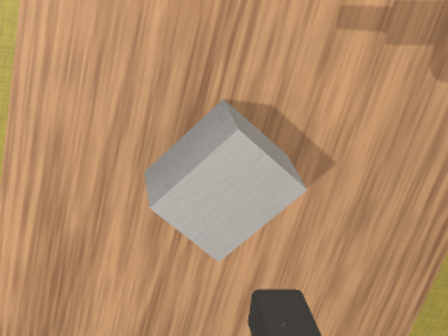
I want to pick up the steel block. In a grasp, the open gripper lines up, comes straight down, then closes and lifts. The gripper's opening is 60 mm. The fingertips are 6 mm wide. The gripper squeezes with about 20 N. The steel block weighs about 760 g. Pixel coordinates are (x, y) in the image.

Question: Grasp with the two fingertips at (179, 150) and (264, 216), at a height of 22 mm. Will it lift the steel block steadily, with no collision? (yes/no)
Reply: yes
